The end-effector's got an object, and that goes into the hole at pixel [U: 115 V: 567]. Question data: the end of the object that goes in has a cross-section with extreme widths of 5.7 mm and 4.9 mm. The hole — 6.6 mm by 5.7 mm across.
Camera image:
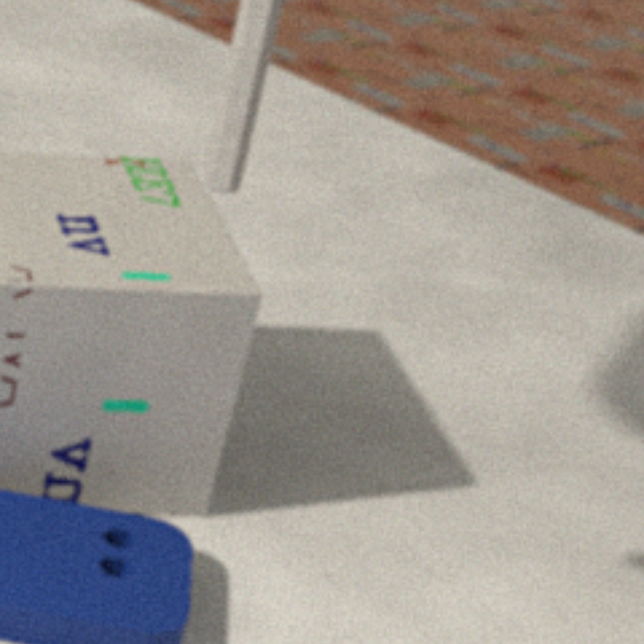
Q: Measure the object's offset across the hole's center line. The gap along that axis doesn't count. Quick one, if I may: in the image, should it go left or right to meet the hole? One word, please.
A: left
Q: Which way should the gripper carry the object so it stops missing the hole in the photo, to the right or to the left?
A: It should carry it to the left.
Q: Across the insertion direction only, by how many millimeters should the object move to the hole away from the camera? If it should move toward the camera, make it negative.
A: +3.6 mm
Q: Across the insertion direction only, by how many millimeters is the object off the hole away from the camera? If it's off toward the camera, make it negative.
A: -3.6 mm
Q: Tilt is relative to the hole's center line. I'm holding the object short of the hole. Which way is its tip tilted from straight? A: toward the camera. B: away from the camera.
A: A
